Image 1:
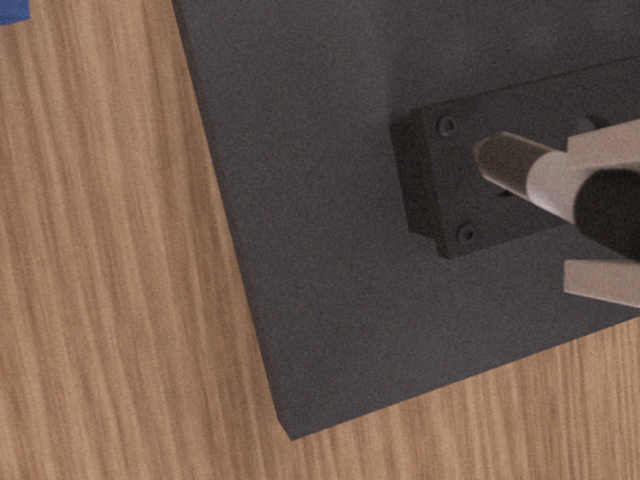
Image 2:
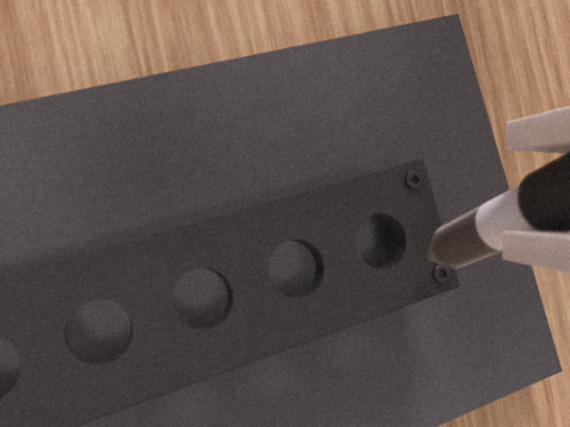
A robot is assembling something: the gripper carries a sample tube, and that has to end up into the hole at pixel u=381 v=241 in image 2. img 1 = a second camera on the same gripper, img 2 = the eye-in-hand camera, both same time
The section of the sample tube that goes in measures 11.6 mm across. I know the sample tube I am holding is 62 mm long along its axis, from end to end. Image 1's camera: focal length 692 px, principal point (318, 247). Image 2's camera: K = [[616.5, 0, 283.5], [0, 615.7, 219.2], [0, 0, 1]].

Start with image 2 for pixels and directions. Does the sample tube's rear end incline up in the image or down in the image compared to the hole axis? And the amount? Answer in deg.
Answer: Up, 12°

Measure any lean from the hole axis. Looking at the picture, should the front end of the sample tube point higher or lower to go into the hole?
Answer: higher

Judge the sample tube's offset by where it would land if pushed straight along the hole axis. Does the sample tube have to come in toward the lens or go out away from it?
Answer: in

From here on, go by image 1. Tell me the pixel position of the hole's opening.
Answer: (506, 167)

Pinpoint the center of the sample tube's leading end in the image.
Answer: (478, 147)

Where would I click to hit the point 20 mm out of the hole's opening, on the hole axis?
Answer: (554, 169)

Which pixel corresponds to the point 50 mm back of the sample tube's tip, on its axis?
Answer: (617, 207)

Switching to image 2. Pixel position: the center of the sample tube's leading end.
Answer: (431, 255)

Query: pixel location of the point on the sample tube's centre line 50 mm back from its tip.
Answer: (556, 198)

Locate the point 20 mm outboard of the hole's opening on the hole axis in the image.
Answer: (417, 237)

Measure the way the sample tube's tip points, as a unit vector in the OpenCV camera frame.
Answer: [-0.28, 0.28, 0.92]

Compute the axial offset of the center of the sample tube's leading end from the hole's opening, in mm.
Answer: 6 mm

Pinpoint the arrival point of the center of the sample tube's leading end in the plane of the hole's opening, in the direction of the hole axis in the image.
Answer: (420, 256)

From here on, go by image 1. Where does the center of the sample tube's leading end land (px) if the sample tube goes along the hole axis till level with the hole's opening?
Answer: (465, 147)

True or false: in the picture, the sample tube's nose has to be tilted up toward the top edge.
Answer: False

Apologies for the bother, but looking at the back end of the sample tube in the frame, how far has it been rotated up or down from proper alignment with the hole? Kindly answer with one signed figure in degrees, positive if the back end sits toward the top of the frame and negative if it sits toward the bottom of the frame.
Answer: -12°

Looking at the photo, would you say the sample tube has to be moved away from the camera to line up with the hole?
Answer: Yes

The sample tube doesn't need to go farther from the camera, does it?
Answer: Yes, it does.
